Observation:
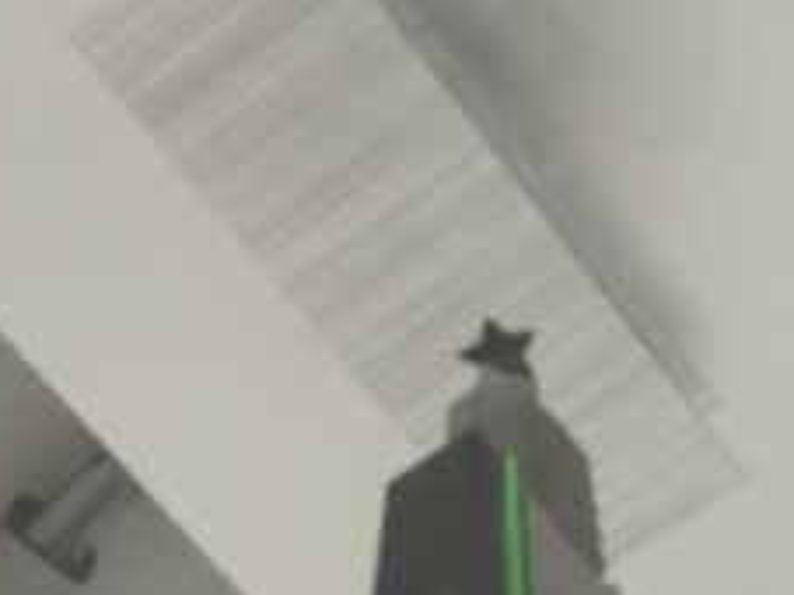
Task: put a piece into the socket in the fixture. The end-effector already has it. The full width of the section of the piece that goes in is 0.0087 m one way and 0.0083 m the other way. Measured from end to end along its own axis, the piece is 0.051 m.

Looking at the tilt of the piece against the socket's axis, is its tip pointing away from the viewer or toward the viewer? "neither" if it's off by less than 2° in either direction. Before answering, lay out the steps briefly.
If it were straight, the piece would be seen about 27° from end-on
It's seen about 27° from end-on
Its tail end leans 27 - 27 = 0°
Answer: neither
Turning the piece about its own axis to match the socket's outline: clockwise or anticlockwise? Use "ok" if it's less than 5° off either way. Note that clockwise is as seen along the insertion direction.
ok
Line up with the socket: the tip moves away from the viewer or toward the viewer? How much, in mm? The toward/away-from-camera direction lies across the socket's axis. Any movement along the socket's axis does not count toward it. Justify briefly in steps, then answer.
Tip at (496, 387), socket at (499, 354)
Gap along the axis ≈ 19.2 mm
Pushed straight in, it lands at (494, 307)
Its miss has a component of 47.3 px toward the viewer
Scale that way ≈ 8.43 px/mm
Offset = 47.3 / 8.43 = 5.6 mm
Answer: 5.6 mm away
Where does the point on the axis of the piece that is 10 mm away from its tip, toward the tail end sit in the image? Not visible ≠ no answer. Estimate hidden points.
(498, 439)
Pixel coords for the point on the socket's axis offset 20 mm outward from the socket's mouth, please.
(502, 444)
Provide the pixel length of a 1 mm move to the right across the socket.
9.1
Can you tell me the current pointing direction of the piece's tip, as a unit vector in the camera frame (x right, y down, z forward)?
[0.01, -0.29, 0.96]
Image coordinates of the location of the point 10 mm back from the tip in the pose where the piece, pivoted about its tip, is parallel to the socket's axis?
(498, 439)
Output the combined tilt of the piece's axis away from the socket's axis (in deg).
0
